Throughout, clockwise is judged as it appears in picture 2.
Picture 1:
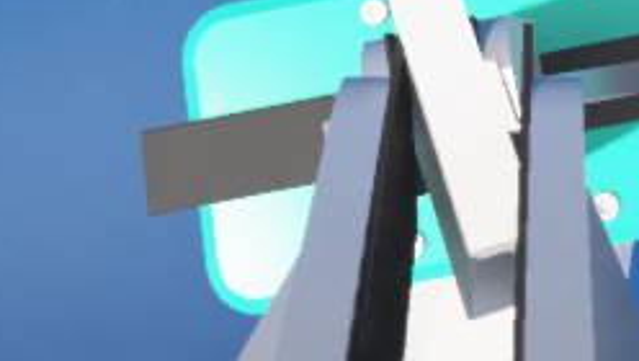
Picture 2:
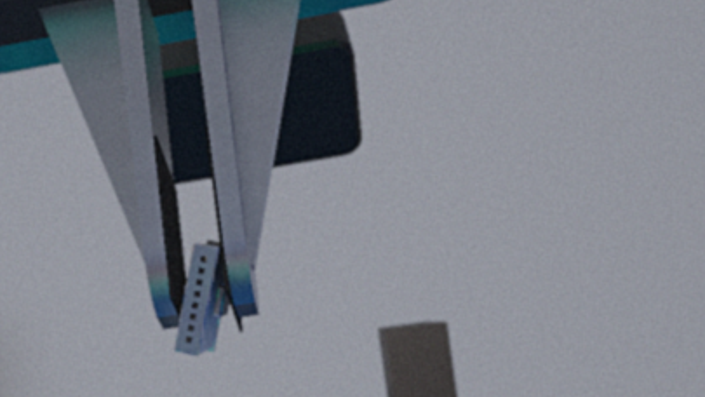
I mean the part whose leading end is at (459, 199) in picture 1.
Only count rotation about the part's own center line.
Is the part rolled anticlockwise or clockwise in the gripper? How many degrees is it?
clockwise, 20°

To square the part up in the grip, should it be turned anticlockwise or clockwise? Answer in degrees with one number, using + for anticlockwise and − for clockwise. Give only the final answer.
20

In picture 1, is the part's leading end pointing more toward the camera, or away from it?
away
